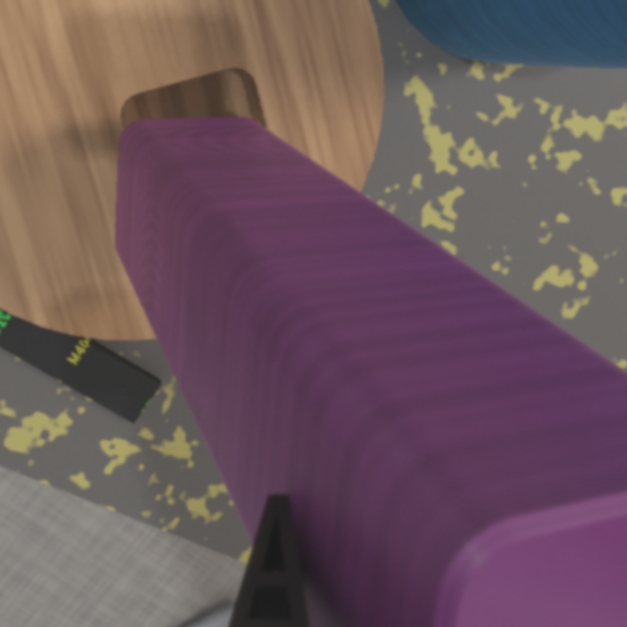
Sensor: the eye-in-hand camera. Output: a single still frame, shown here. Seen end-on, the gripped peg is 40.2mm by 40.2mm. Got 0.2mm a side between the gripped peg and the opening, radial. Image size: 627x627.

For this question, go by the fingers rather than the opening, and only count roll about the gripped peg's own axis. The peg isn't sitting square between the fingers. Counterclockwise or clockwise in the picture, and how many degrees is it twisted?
Clockwise, 5°
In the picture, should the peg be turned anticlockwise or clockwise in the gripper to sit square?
anticlockwise
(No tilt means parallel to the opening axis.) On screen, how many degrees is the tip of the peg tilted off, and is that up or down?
4°, up
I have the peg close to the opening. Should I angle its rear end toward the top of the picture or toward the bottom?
Top
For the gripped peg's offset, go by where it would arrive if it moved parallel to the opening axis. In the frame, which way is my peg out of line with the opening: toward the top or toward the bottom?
bottom
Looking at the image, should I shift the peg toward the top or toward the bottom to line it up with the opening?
Shift it toward the top of the image.
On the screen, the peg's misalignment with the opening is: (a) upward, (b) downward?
(b) downward
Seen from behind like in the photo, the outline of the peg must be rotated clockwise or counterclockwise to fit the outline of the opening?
counterclockwise
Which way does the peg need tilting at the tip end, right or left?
Right
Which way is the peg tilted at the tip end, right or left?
Left
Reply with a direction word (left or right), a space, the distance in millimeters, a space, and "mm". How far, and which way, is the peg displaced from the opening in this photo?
left 4.9 mm
